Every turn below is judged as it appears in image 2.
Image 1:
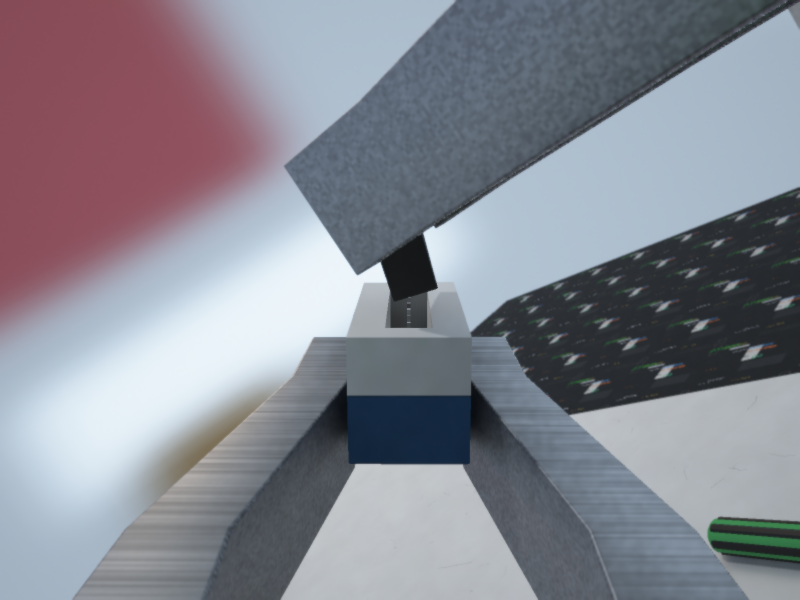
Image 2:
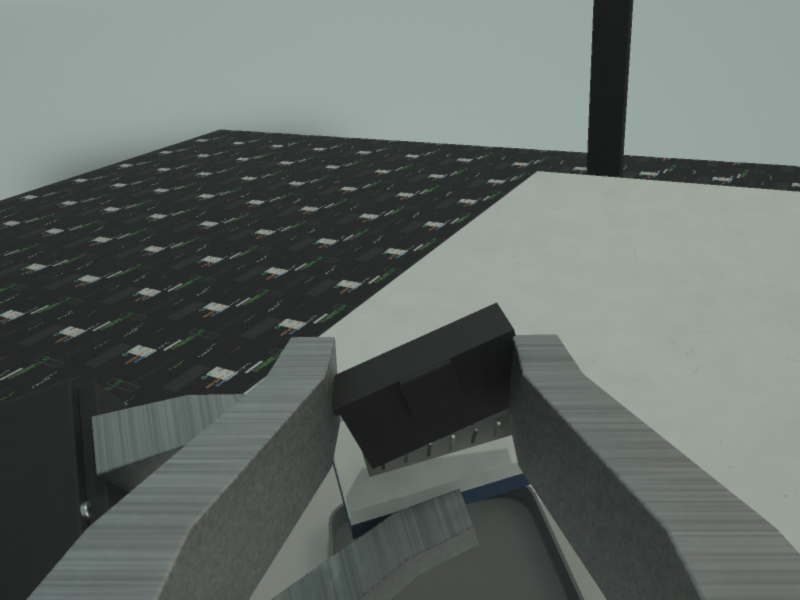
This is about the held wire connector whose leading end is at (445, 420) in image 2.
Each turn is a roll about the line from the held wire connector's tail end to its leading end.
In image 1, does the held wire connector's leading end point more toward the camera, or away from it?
Away
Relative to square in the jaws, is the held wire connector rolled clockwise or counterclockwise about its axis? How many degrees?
19° counterclockwise
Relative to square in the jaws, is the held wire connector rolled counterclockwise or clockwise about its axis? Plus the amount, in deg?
19° counterclockwise
